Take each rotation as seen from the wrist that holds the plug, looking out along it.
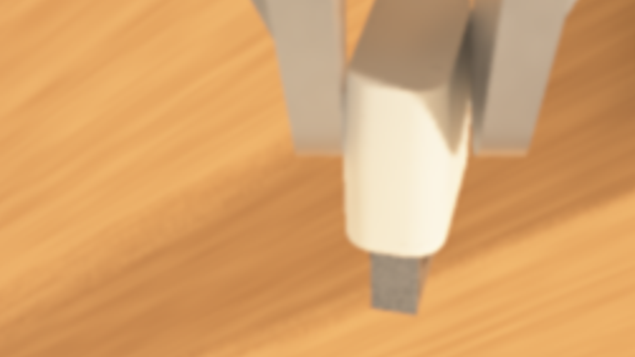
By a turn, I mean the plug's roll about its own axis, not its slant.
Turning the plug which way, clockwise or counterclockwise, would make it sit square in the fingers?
counterclockwise
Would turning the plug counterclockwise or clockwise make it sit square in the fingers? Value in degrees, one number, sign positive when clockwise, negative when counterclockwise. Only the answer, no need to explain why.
-12
